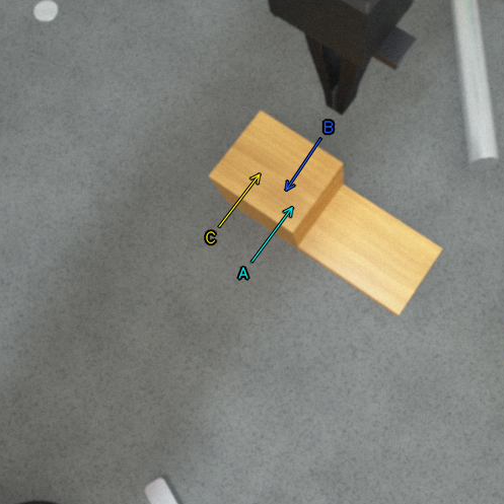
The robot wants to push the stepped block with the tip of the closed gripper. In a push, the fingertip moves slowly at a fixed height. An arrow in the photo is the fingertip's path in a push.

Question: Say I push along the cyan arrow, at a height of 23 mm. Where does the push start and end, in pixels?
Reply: From (252, 261) to (292, 207)

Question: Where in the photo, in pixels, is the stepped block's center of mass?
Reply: (301, 198)

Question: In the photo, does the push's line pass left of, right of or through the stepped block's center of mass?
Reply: Through it

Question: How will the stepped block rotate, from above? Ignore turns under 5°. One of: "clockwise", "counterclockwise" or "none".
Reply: none
